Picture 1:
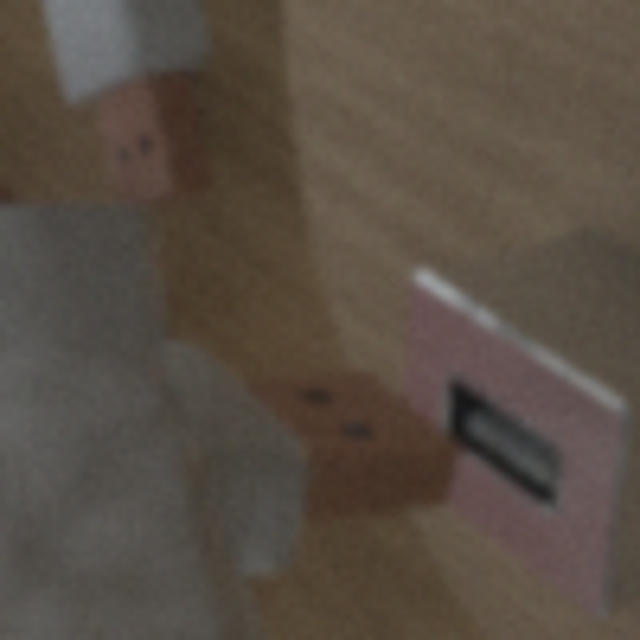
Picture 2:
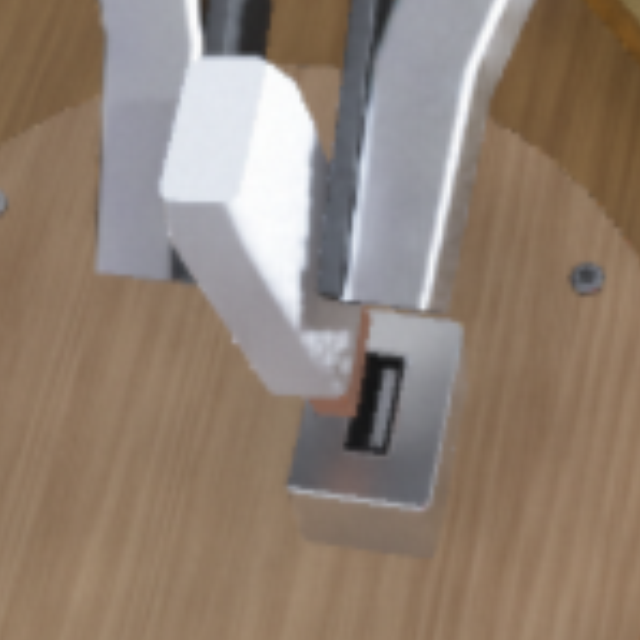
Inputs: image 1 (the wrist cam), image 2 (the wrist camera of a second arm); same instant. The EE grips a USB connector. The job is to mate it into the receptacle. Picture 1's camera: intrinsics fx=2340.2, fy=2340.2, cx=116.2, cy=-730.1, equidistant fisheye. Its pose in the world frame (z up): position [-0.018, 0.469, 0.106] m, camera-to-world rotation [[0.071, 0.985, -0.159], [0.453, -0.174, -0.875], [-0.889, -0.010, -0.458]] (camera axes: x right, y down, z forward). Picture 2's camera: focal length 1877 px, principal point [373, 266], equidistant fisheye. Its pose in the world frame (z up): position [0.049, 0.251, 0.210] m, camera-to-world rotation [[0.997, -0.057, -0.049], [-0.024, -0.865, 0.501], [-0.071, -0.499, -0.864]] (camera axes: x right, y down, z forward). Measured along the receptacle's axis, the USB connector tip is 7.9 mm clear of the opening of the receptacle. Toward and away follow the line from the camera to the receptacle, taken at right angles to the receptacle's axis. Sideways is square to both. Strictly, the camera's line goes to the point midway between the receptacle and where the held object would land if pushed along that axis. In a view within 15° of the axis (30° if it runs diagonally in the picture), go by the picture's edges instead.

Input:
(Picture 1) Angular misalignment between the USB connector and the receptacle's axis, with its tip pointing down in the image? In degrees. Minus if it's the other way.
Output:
+8
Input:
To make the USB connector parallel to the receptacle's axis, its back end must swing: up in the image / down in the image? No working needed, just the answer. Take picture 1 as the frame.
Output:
Down
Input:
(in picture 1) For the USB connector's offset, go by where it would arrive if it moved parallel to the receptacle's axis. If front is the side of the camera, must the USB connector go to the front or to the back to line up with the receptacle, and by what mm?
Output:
To the back, 2.0 mm.
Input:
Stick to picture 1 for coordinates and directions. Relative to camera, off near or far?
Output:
Near
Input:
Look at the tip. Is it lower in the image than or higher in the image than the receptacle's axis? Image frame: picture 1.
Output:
Higher
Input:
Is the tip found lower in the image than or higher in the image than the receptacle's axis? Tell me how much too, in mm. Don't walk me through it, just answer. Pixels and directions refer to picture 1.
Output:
2.2 mm higher
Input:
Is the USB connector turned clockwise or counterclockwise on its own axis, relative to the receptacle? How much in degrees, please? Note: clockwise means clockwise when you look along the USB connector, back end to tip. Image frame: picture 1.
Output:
1 degree counterclockwise
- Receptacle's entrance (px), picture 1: [501, 442]
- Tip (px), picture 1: [409, 436]
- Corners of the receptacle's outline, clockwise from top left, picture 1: [450, 372], [562, 449], [555, 514], [445, 435]
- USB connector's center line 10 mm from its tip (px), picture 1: [270, 450]
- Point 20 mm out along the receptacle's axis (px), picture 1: [240, 517]
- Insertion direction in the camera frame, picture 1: [0.89, 0.01, 0.46]
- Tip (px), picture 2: [344, 365]
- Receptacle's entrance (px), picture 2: [375, 403]
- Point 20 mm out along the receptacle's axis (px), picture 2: [362, 319]
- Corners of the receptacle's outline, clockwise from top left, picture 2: [364, 351], [407, 357], [387, 456], [343, 449]
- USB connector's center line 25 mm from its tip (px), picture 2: [289, 265]
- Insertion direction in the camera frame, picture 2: [0.07, 0.50, 0.86]
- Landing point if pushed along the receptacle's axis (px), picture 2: [350, 397]
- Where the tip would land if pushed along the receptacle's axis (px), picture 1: [508, 406]
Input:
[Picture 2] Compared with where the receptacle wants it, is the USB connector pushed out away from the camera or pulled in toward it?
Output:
Pushed out
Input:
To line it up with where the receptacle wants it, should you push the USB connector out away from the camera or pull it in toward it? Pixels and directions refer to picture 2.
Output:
Pull in
